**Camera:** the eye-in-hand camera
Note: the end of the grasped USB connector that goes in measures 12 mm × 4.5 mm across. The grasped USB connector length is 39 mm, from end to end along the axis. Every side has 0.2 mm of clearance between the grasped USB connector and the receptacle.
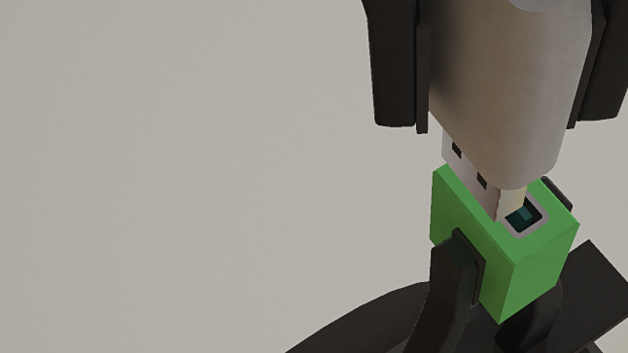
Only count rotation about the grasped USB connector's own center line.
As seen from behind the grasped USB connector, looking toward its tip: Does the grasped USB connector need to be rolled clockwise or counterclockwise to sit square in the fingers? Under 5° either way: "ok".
Clockwise

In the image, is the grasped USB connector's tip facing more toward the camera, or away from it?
Away

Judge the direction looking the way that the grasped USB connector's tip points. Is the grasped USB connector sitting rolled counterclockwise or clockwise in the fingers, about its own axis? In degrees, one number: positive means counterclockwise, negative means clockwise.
31

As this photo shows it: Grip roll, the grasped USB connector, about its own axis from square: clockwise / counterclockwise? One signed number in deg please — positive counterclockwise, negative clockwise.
31

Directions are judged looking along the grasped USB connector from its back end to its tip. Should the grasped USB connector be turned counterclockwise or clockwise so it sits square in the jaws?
Clockwise
